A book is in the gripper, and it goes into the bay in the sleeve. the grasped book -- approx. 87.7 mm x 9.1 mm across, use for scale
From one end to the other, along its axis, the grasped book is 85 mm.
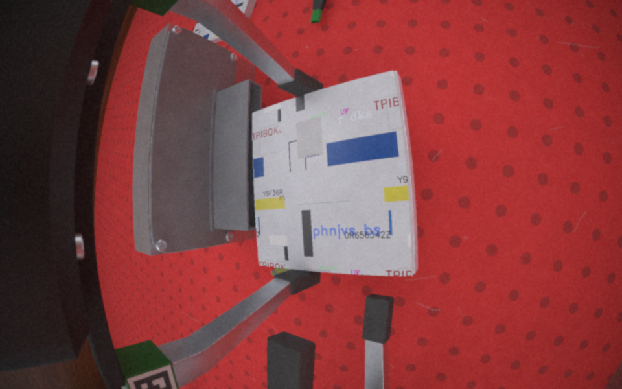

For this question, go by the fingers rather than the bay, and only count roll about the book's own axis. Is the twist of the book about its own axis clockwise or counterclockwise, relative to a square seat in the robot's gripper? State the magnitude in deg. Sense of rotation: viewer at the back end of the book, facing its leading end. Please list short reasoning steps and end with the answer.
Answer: Across its leading end, its midline runs from (256, 115) to (263, 262)
Square in the fingers, that would run from (256, 115) to (263, 262)
So it's rolled about 0°
Answer: 0°
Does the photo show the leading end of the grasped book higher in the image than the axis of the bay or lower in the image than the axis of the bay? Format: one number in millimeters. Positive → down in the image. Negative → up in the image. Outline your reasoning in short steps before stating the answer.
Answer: Leading end at (258, 187), bay at (254, 152)
Gap along the axis ≈ 4.5 mm
Pushed straight in, it lands at (252, 188)
Its miss has a component of 35.4 px down in the image
Scale that way ≈ 1.7 px/mm
Offset = 35.4 / 1.7 = 20.8 mm
Answer: +20.8
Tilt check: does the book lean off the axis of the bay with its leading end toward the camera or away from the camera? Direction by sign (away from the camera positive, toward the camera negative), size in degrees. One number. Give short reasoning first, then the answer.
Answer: Leading end at (258, 187)
50 mm back along its center line: (336, 177)
If it were straight, that would be at (338, 182)
The difference has a component of 1.3 px toward the camera
At about 0.9 px/mm, that's 1.3 / 0.9 = 1.4 mm
Its back end leans asin(1.4 / 50) = 2° that way, so its leading end points away from the camera
Answer: +2
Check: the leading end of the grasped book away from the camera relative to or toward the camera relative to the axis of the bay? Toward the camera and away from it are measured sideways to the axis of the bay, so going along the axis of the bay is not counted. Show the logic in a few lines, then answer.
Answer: Leading end at (258, 187), bay at (254, 152)
Gap along the axis ≈ 4.5 mm
Pushed straight in, it lands at (252, 188)
Its miss has a component of 5.6 px toward the camera
Scale that way ≈ 1.14 px/mm
Offset = 5.6 / 1.14 = 4.9 mm
Answer: toward
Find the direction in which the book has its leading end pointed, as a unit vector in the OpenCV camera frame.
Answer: [-0.85, 0.07, 0.52]
